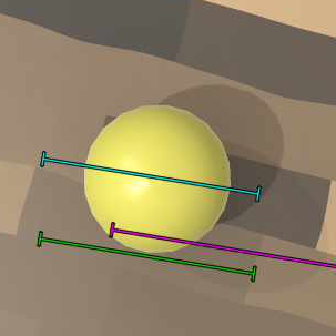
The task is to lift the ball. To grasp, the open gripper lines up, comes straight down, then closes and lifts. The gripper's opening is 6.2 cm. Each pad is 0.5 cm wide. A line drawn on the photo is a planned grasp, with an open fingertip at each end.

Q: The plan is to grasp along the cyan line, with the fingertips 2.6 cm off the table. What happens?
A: It's held firmly, and lifts cleanly.
